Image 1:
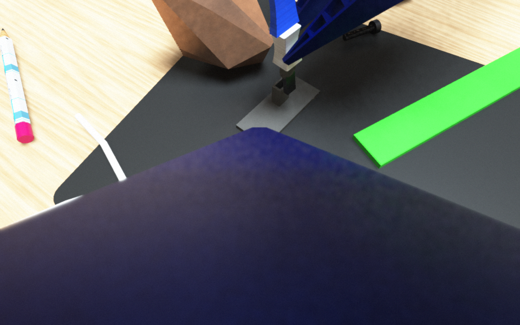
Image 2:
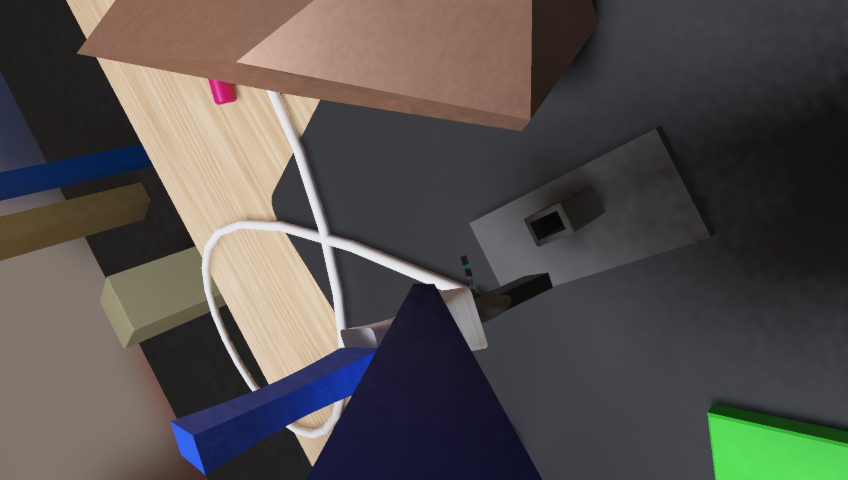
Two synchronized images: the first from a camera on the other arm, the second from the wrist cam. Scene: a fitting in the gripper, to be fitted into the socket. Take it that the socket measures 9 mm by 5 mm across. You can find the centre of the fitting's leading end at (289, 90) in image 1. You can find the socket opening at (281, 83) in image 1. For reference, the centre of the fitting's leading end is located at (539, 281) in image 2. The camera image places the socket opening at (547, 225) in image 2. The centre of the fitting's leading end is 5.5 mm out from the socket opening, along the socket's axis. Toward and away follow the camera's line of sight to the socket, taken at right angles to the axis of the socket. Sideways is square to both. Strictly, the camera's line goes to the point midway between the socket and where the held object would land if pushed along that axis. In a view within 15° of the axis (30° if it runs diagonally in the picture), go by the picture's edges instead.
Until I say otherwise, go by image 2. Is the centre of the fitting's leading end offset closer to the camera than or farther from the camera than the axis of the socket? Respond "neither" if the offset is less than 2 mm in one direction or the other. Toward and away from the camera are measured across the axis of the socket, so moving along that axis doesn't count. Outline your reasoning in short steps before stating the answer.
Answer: Image 2: tip at (539, 281), socket at (547, 225)
Image 1: tip at (289, 90), socket at (281, 83)
Let g be the gap along the axis, d the offset away from image 2's camera, and s the offset downward in image 2
s ≈ 10.3 mm
In image 2 it looks 8.6 mm out along the axis: 0.6 g + 0.8 d - 0.05 s = 8.6
In image 1 it looks -4.3 mm out along the axis: 0.69 g - 0.65 d - 0.32 s = -4.3
Solving: g = 5.4 mm, d = 7.3 mm
=> Farther
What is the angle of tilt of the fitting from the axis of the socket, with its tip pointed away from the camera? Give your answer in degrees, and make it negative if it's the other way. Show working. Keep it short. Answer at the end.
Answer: If it were straight, the fitting would be seen about 41° from end-on
It's seen about 44° from end-on
Its back end leans 44 - 41 = 3° farther from the camera, so its tip points closer to the camera
=> -3
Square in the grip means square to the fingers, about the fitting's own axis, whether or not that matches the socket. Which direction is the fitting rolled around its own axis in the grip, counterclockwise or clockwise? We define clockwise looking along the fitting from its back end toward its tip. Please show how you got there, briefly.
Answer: Across its tip, its midline runs from (536, 273) to (541, 288)
Square in the fingers, that would run from (539, 274) to (538, 288)
So it's rolled about 28° counterclockwise
=> Counterclockwise
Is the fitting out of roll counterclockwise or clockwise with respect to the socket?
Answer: Clockwise
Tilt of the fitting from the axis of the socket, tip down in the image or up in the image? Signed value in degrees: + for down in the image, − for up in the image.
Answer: 7
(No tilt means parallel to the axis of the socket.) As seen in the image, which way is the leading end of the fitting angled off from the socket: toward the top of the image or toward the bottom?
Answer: bottom
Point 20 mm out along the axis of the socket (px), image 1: (283, 62)
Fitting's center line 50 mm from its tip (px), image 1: (284, 29)
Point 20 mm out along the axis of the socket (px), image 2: (499, 253)
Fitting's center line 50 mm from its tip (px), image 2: (371, 359)
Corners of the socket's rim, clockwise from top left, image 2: (529, 222), (556, 210), (566, 229), (538, 240)
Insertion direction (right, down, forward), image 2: [0.68, -0.32, 0.66]
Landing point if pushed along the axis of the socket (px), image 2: (550, 273)
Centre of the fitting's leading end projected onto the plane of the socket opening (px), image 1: (289, 96)
